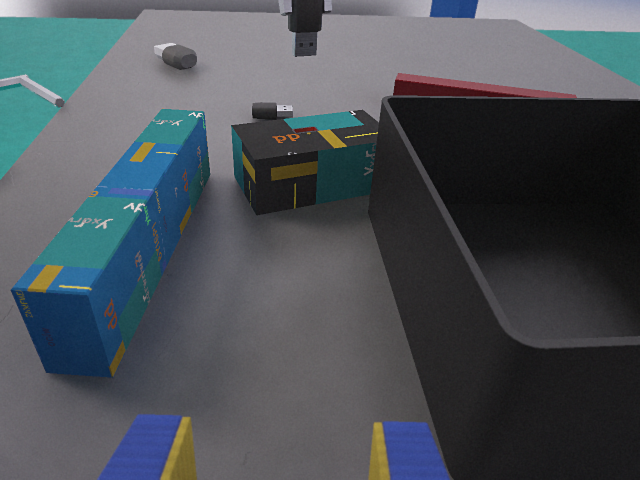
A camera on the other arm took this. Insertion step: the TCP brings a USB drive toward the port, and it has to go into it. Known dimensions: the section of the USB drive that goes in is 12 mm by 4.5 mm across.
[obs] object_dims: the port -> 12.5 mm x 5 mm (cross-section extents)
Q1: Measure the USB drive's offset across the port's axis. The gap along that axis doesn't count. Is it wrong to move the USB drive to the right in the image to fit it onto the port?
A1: No
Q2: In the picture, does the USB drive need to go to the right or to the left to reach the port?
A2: It needs to go to the right.
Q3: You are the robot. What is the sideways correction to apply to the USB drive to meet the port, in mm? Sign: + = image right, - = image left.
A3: +1.7 mm
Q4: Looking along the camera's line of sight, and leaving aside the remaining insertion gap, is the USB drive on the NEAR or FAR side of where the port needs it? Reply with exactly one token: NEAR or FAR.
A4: FAR
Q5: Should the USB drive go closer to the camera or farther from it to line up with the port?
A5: Closer
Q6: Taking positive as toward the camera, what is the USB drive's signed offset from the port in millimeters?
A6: -4.6 mm
